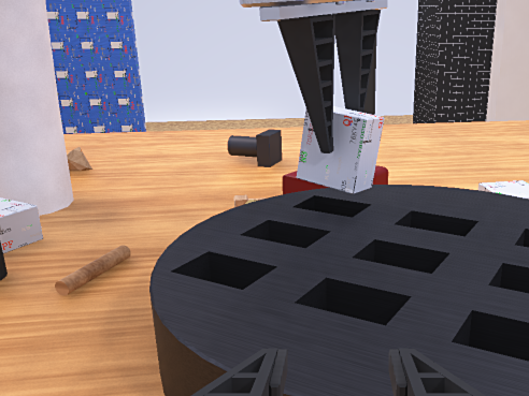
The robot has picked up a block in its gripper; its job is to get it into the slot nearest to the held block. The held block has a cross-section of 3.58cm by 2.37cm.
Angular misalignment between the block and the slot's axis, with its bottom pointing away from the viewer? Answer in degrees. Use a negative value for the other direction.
-2

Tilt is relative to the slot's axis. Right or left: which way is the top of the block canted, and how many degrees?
Right, 9 degrees

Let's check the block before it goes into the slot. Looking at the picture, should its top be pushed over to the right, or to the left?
Left

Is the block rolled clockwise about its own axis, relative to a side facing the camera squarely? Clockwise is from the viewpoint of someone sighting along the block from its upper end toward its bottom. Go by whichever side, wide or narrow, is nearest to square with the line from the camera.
yes

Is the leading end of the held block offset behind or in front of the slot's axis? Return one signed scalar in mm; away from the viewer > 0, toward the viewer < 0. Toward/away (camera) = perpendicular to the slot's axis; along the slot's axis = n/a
1.2

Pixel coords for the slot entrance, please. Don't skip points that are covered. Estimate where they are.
(332, 205)

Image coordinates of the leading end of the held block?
(334, 183)

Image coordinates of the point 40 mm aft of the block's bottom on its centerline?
(345, 111)

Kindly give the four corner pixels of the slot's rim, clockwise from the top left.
(292, 207), (314, 195), (372, 204), (352, 217)

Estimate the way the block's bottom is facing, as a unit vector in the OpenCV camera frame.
[-0.16, 0.93, 0.32]

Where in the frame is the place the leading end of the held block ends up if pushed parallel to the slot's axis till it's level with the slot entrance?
(334, 205)

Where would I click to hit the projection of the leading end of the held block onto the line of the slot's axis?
(332, 183)
